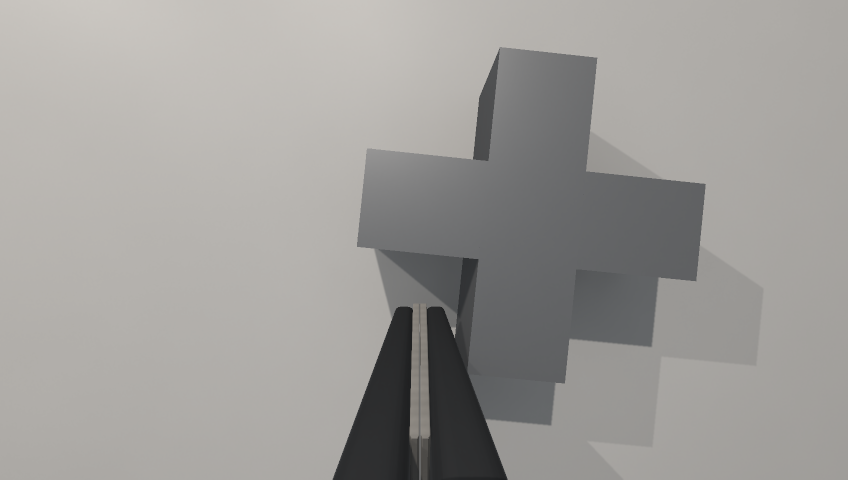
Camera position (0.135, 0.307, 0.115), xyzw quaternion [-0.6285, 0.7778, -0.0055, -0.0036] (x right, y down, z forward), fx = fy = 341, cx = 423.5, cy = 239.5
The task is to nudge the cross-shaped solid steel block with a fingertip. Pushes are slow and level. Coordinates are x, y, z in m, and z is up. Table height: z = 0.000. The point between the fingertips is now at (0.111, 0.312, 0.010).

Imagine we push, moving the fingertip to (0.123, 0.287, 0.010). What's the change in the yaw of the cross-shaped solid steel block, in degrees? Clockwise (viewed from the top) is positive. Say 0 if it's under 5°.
-18
